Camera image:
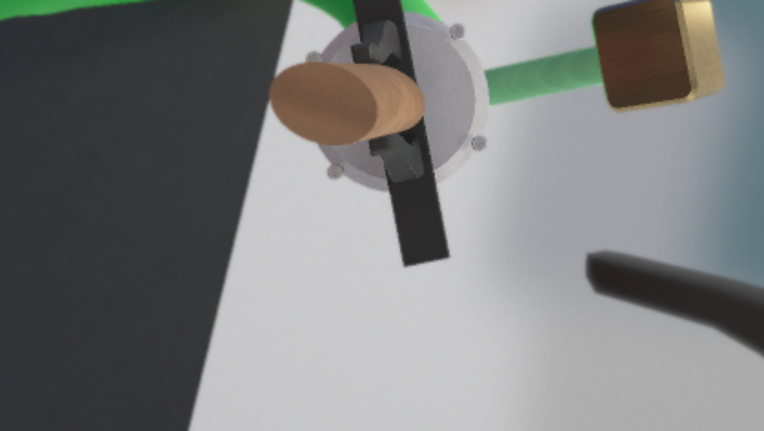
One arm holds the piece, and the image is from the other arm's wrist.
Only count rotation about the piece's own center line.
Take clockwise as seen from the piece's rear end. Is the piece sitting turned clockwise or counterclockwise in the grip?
Counterclockwise
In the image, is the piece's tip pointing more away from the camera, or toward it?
Toward
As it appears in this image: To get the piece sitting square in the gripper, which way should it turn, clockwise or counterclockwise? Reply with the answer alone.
Counterclockwise
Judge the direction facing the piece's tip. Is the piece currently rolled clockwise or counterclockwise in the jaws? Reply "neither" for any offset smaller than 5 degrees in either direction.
Clockwise
